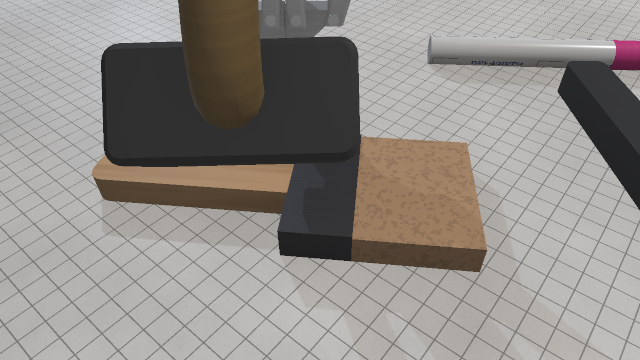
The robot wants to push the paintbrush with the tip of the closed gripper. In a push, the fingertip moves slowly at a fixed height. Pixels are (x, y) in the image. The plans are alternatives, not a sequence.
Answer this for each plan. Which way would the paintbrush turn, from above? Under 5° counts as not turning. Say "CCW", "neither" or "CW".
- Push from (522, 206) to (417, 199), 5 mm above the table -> neither
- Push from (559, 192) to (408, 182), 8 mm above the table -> neither
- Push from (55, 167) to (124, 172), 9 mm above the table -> neither
